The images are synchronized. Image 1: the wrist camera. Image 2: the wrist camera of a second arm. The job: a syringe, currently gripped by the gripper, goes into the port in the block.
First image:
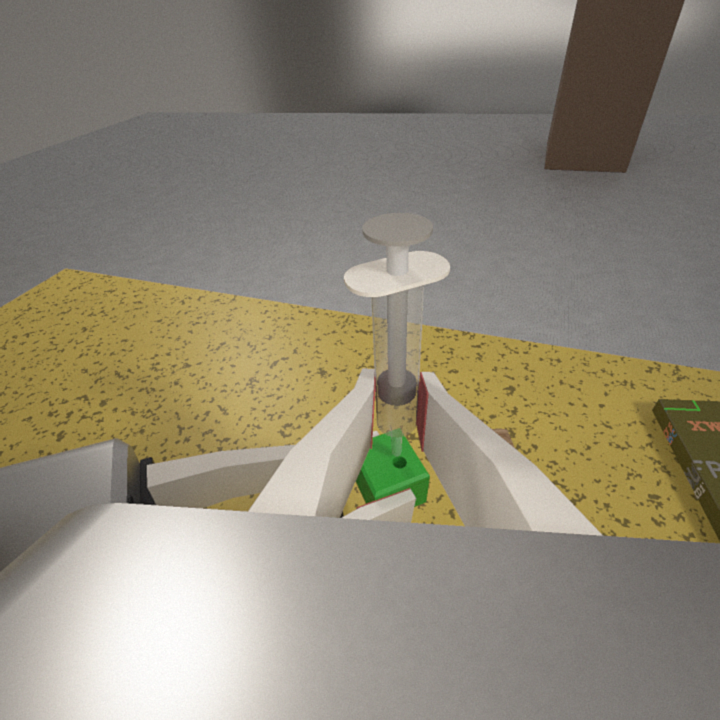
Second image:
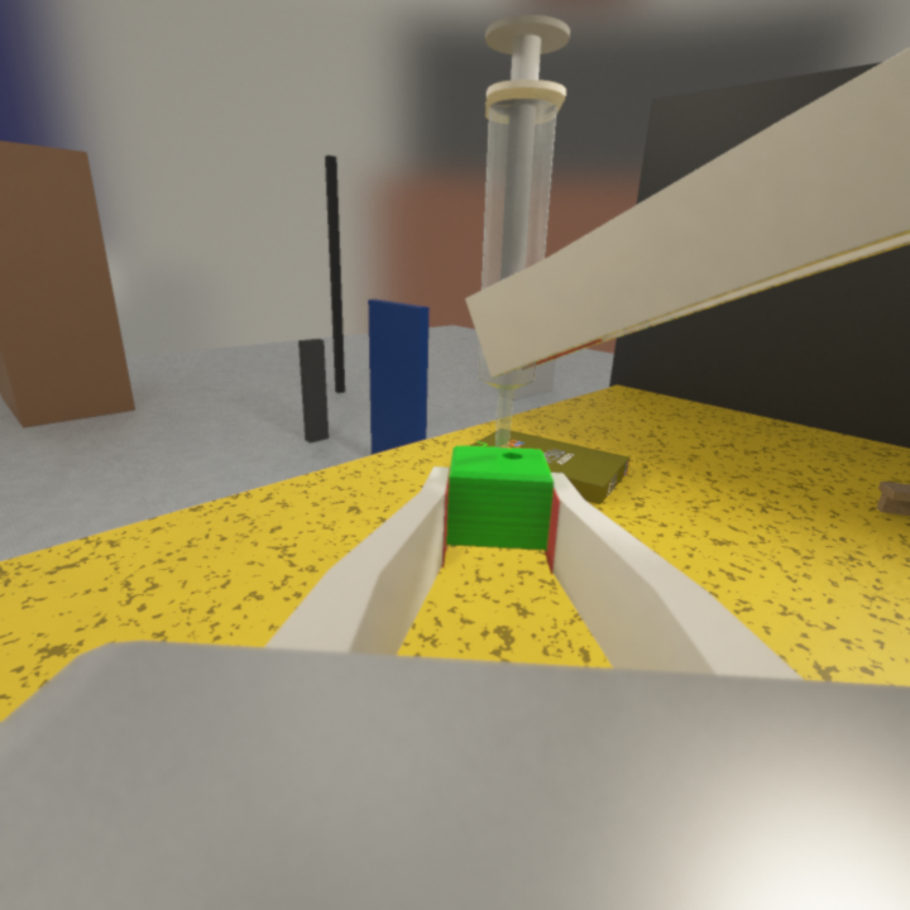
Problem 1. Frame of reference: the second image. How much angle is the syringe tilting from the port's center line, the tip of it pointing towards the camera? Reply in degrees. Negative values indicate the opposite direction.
-1
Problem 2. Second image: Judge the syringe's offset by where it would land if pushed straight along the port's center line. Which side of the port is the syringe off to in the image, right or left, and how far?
Left, 3.6 mm
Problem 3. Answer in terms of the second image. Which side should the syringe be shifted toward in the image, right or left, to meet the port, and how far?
Right, 3.6 mm
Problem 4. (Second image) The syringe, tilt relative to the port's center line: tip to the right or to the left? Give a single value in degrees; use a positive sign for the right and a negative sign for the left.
1
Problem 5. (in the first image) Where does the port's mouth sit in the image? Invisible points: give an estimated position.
(399, 462)
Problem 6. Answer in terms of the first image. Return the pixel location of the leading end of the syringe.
(396, 452)
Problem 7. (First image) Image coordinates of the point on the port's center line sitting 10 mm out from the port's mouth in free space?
(400, 449)
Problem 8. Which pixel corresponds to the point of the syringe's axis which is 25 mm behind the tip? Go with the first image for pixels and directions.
(396, 417)
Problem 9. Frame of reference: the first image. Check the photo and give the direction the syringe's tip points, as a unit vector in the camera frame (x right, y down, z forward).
[0.05, 0.76, 0.65]
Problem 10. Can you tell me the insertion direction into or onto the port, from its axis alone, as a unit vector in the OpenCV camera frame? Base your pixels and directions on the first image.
[0.03, 0.76, 0.65]
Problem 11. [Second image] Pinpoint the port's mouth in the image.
(512, 456)
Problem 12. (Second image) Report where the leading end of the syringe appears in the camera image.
(502, 446)
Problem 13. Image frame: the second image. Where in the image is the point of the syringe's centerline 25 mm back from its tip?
(506, 371)
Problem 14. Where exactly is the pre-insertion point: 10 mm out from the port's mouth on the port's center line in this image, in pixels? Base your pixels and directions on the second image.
(514, 426)
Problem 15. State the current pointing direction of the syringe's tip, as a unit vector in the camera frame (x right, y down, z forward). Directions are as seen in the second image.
[-0.03, 0.94, 0.34]
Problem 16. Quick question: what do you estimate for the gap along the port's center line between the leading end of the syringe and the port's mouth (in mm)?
3.1 mm
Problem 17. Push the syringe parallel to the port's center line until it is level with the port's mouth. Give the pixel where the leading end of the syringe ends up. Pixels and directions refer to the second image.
(501, 455)
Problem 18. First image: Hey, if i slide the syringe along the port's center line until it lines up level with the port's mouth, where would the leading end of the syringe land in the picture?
(396, 456)
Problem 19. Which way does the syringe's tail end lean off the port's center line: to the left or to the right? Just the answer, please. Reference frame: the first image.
Left
